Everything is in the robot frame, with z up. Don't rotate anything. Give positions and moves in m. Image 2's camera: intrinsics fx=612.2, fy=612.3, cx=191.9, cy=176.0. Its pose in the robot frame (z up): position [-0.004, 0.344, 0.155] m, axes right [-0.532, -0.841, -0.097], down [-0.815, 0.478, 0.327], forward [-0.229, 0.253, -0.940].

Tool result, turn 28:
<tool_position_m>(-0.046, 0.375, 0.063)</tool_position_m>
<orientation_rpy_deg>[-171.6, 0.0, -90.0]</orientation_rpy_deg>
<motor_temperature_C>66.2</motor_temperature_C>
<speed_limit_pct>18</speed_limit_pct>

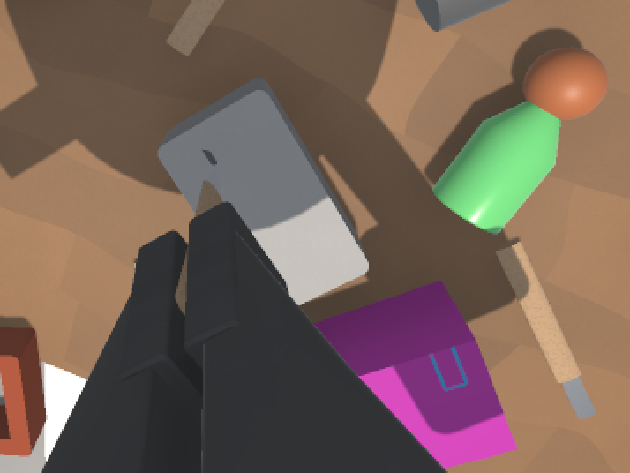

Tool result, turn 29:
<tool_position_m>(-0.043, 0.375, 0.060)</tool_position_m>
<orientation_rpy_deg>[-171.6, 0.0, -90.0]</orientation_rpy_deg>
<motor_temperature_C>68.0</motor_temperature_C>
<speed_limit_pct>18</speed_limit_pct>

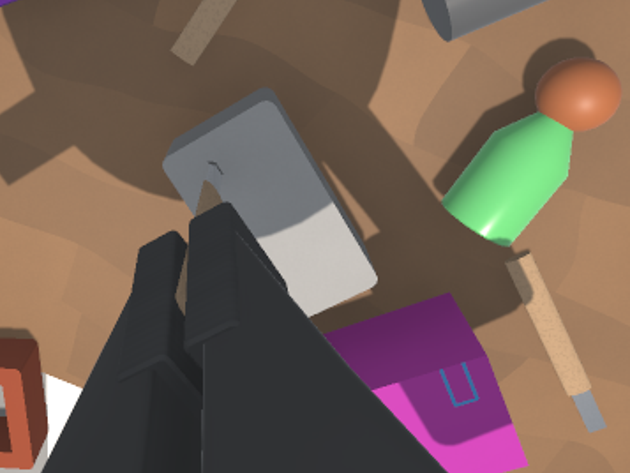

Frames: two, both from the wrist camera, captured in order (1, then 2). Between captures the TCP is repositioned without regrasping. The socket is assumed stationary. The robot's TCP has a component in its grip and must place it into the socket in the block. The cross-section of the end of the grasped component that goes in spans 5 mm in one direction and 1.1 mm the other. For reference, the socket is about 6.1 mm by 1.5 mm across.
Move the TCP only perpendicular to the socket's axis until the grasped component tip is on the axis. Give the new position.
(-0.043, 0.375, 0.060)
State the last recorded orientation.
[-171.6, 0.0, -90.0]
